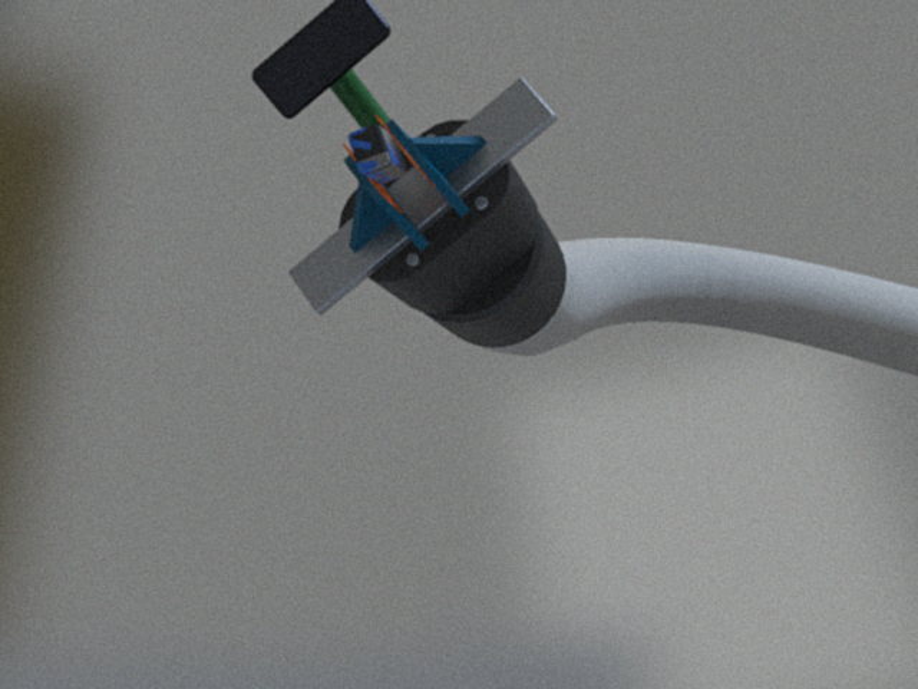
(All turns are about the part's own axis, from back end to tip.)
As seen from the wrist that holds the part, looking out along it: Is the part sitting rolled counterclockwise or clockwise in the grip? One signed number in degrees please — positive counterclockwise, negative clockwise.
20
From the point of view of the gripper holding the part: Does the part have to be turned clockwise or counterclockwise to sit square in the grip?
Clockwise
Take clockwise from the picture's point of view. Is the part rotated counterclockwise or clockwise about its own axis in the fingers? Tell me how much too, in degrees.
20° clockwise
